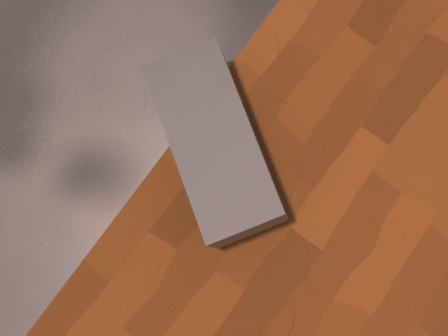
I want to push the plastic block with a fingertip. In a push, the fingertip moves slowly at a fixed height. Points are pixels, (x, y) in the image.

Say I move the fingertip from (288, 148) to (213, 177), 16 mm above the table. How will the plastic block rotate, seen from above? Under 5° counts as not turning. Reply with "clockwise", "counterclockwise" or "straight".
clockwise

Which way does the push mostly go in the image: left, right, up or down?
left
